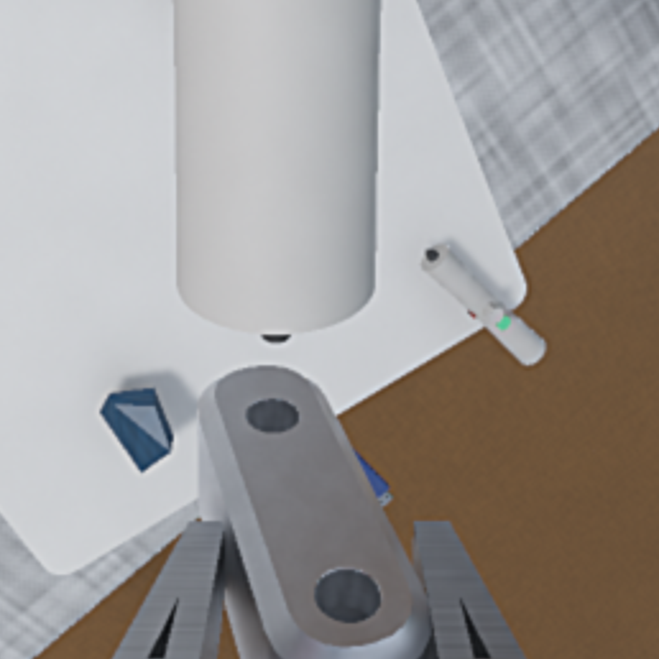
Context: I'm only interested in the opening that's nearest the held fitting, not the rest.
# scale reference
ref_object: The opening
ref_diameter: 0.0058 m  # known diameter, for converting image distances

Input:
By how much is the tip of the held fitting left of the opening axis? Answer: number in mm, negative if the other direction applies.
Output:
+7.0

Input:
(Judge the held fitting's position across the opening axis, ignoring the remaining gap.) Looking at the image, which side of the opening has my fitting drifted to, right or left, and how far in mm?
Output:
Left, 7.0 mm

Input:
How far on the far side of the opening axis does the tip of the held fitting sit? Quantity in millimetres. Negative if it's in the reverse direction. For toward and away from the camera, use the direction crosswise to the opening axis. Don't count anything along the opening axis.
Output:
+0.1

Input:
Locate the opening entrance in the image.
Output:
(347, 594)

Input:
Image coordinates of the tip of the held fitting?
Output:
(276, 335)

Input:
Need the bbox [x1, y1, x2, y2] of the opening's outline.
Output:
[314, 568, 381, 622]

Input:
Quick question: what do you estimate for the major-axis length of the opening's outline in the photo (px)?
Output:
67 px

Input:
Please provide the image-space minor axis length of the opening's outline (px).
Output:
53 px

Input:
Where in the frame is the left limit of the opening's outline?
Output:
(314, 592)

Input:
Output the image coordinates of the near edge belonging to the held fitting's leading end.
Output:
(275, 343)

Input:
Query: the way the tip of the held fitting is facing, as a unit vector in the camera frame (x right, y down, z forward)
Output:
[-0.02, 0.88, 0.47]

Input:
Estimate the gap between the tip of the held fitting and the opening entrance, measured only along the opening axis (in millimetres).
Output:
26.6 mm

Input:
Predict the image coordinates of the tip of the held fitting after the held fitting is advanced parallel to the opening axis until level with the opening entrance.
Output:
(267, 588)
